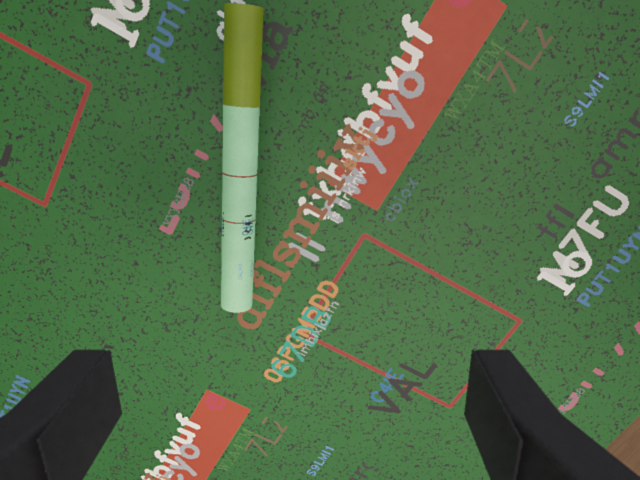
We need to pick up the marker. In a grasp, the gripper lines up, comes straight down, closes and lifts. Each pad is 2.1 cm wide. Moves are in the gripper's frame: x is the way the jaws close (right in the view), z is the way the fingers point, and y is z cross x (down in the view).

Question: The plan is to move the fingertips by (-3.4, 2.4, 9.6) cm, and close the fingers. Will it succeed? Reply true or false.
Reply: false
